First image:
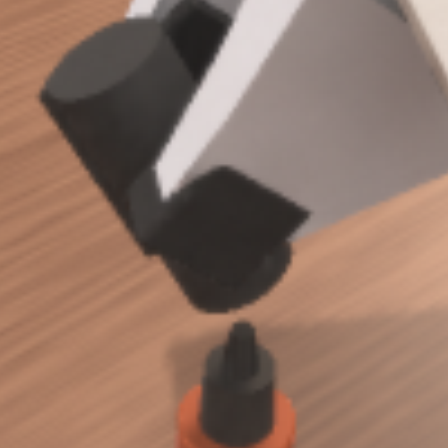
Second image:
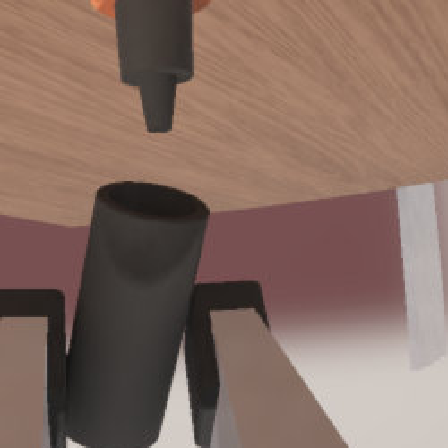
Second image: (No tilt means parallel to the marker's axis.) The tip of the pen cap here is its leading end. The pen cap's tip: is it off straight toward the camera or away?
Toward, by 27°.

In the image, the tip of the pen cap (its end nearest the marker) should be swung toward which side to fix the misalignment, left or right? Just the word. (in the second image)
left

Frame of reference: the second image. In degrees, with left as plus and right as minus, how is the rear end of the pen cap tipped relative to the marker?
+12°

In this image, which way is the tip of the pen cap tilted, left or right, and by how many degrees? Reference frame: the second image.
Right, 12 degrees

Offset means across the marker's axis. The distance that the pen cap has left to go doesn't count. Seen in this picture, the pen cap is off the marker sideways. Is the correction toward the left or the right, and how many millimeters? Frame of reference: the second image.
Toward the right, 1.4 mm

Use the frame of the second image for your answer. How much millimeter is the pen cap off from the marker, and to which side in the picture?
1.4 mm to the left
